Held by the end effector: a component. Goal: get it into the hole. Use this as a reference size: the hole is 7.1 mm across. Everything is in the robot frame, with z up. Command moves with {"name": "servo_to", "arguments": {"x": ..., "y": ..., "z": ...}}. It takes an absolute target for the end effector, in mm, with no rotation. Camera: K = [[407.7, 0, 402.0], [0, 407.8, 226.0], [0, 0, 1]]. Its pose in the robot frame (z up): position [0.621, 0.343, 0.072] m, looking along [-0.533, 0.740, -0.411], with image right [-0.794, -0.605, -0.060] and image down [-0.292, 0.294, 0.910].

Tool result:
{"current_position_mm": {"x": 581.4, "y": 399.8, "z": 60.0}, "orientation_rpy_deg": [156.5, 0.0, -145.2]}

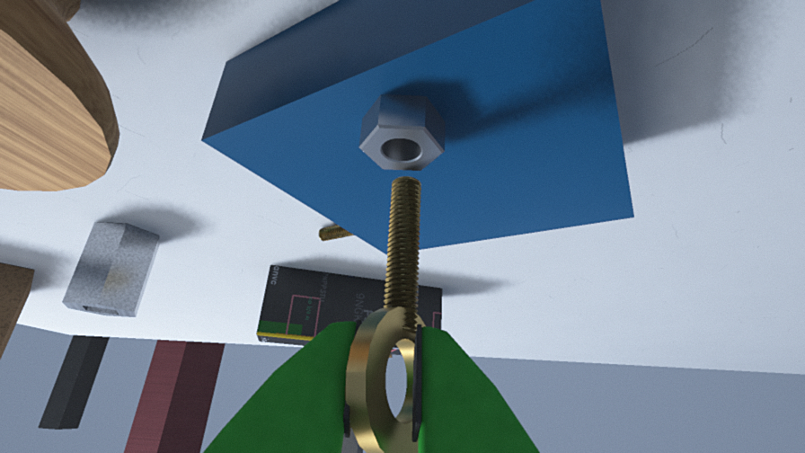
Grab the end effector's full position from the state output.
{"x": 581.4, "y": 399.8, "z": 60.0}

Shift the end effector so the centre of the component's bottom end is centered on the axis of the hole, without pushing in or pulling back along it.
{"name": "servo_to", "arguments": {"x": 587.5, "y": 393.6, "z": 60.0}}
